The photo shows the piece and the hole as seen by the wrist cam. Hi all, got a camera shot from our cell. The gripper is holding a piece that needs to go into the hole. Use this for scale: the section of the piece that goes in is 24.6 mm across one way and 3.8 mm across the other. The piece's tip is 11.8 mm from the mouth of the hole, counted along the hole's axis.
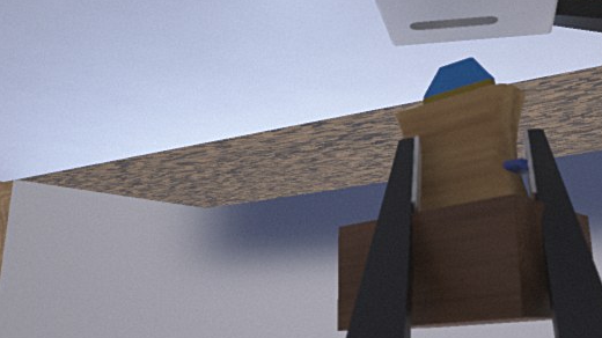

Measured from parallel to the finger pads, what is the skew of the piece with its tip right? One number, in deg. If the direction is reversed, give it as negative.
0
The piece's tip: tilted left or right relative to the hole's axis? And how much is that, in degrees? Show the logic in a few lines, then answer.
Tip at [456, 63]
50 mm back along its center line: [465, 233]
If it were straight, that would be at [467, 234]
The difference has a component of 1.3 px left
At about 3.69 px/mm, that's 1.3 / 3.69 = 0.4 mm
Its back end leans asin(0.4 / 50) = 0° that way
=> 0 degrees
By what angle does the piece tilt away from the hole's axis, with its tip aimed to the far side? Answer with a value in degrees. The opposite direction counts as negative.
+2
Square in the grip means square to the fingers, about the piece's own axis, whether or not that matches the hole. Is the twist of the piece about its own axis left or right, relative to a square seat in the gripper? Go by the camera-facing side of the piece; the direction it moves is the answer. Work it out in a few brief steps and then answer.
Across its tip, its midline runs from [439, 68] to [473, 57]
Square in the fingers, that would run from [436, 64] to [476, 61]
So it's rolled about 31° left
=> left
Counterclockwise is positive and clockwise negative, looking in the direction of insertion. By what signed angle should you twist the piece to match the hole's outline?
-31°
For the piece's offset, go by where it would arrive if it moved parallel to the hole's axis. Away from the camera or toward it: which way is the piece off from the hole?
away
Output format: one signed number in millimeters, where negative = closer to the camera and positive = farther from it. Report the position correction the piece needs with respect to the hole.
-2.3
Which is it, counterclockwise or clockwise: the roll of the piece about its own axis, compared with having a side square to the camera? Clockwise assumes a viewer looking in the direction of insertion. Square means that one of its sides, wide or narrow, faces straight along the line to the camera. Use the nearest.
counterclockwise
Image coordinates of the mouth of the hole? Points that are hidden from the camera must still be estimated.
[453, 23]
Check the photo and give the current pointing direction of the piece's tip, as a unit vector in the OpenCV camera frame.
[-0.05, -0.95, 0.32]
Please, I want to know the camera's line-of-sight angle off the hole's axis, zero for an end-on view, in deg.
65 degrees
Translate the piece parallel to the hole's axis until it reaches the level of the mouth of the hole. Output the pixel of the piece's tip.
[454, 26]
